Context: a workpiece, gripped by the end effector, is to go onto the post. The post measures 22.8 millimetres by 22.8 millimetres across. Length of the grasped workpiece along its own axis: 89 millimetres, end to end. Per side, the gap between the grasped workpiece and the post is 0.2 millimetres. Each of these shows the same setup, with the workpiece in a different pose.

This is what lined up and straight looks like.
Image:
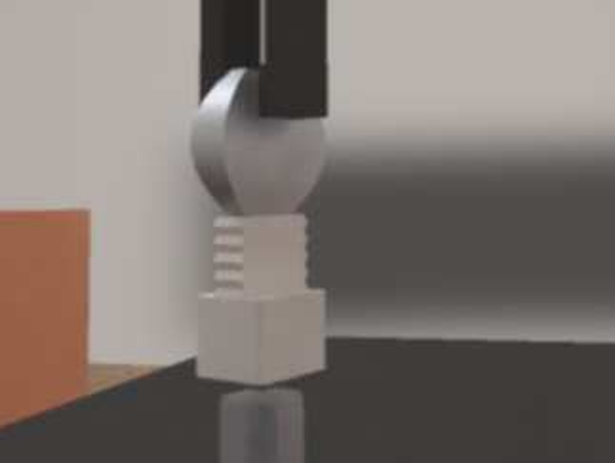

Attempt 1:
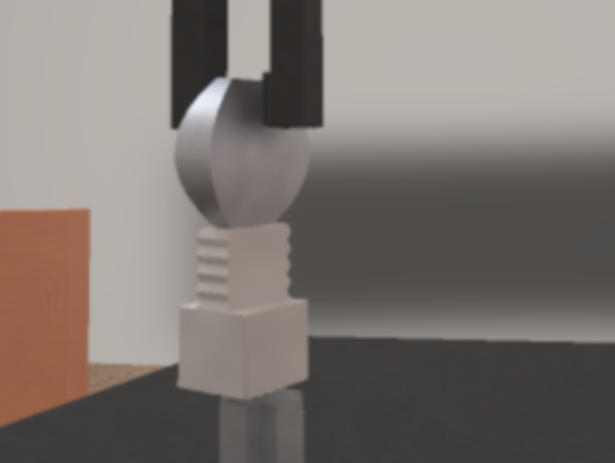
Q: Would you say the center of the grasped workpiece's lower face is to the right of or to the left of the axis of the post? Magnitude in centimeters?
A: Left, 0.52 cm

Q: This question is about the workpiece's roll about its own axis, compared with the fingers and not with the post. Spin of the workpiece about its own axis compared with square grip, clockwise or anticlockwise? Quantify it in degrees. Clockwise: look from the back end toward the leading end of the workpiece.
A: Clockwise, 18°

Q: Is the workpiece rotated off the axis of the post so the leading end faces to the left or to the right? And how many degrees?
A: Left, 1°
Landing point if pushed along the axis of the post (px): x=243, y=397

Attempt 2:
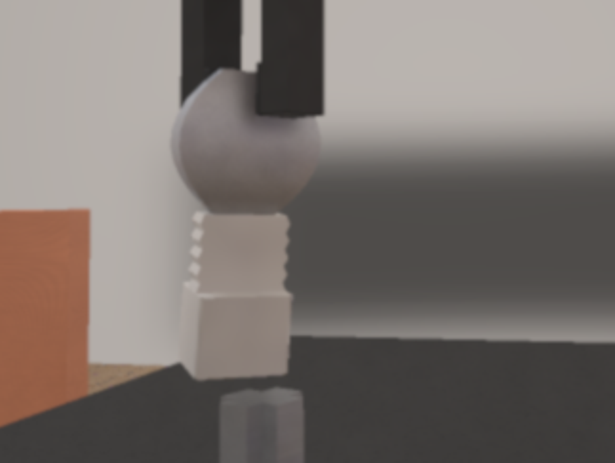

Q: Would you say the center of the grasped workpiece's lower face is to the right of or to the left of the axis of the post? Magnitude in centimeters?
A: Left, 0.89 cm

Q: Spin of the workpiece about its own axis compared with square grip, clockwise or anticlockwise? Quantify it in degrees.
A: Clockwise, 29°

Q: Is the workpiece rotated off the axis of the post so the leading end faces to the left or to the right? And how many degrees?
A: Left, 4°
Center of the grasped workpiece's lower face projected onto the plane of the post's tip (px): x=231, y=392

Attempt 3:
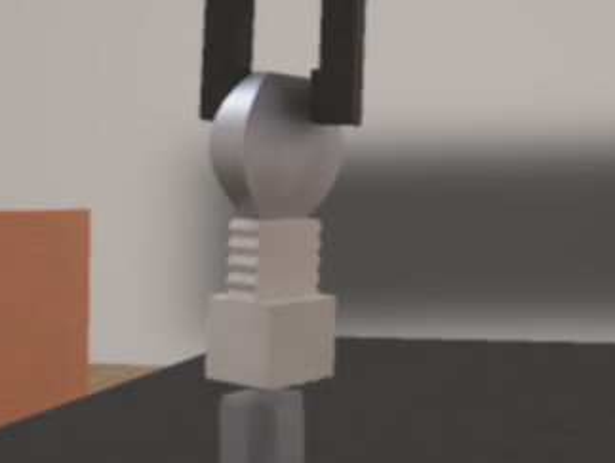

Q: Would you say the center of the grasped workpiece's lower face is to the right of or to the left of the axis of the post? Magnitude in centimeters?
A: Right, 0.23 cm

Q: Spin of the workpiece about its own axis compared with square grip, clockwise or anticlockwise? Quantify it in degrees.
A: Clockwise, 29°

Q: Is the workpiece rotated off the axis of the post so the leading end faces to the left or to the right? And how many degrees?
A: Left, 3°
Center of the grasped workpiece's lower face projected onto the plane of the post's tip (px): x=270, y=397

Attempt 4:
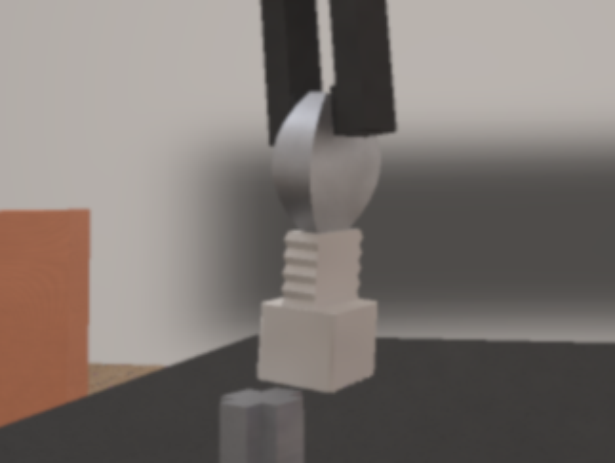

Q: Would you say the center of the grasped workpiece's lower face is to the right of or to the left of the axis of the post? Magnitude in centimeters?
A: Right, 1.64 cm

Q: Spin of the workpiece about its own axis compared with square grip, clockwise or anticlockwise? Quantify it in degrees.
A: Anticlockwise, 10°

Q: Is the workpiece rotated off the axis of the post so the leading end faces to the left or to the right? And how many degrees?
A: Left, 4°
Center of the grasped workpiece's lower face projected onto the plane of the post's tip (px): x=316, y=382
